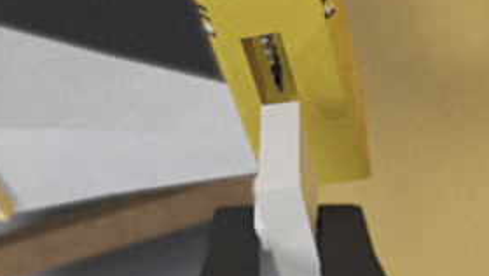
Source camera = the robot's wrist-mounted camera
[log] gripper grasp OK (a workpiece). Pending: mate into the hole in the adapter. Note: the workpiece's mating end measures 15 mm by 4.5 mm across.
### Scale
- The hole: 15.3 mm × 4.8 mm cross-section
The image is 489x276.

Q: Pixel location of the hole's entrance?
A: [273, 77]
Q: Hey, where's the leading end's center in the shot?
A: [291, 145]
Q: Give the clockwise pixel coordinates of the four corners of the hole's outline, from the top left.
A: [239, 38], [280, 31], [303, 112], [266, 118]
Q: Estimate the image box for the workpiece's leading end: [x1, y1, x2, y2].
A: [261, 99, 318, 187]
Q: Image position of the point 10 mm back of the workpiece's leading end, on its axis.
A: [290, 206]
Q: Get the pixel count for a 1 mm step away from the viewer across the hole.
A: 5.4
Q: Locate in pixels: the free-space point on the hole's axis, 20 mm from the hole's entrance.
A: [278, 219]
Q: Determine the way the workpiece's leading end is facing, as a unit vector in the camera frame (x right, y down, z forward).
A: [0.07, -0.70, 0.71]
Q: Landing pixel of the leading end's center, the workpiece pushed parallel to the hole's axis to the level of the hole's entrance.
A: [289, 122]
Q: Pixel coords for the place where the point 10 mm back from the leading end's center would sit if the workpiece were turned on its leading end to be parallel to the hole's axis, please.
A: [294, 213]
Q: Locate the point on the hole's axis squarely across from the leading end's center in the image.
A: [274, 100]
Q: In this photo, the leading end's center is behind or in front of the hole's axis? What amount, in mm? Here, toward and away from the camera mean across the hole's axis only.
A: Behind, 9.0 mm
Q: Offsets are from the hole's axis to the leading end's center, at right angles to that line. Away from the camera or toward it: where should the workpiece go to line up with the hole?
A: Toward it
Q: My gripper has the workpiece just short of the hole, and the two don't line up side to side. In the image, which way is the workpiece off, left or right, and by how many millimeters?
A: Right, 1.8 mm
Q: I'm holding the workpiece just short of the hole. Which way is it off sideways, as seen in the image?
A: Right.
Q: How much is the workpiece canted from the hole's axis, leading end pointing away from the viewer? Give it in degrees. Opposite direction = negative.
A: 8
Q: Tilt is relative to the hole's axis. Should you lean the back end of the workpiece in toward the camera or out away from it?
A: away
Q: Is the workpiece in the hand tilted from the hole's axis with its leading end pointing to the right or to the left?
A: Right
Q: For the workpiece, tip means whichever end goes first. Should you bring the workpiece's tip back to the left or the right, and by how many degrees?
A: The left, 3°
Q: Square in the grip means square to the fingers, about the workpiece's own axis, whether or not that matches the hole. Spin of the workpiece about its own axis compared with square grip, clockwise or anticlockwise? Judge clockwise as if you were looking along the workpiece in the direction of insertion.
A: Anticlockwise
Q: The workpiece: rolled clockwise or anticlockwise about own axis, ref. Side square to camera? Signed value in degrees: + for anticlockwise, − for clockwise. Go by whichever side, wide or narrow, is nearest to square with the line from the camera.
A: 10
